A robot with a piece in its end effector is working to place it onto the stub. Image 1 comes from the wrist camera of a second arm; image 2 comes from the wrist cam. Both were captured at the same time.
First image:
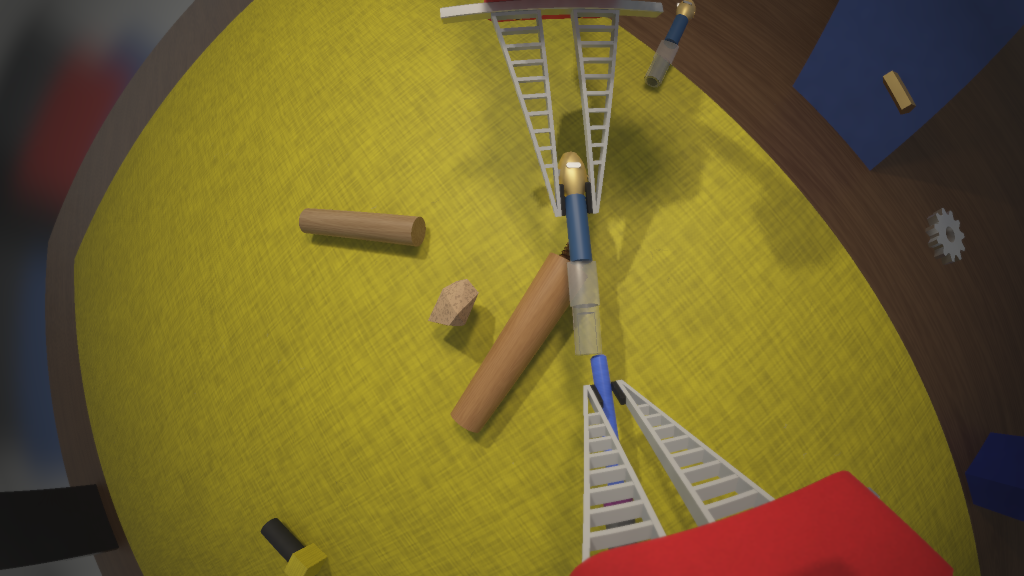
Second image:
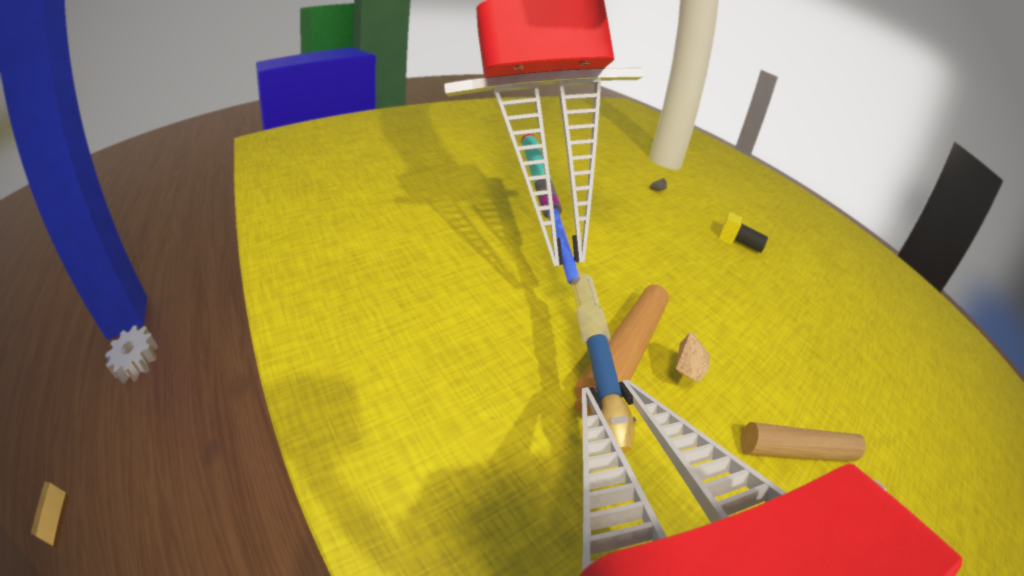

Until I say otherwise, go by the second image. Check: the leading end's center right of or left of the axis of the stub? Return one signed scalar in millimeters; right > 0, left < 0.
4.0
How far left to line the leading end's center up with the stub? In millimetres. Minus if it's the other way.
4.0
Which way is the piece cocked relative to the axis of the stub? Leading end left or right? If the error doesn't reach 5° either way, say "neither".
neither
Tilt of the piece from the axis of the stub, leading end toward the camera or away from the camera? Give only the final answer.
away
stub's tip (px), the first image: (597, 355)
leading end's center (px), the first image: (588, 354)
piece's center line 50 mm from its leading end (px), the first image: (580, 249)
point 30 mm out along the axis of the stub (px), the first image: (587, 294)
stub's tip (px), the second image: (574, 281)
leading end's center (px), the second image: (581, 282)
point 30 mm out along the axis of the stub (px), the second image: (586, 324)
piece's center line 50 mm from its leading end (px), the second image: (599, 350)
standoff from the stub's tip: 1.0 mm
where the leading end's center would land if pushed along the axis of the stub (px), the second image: (581, 280)
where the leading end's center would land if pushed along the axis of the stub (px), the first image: (589, 356)
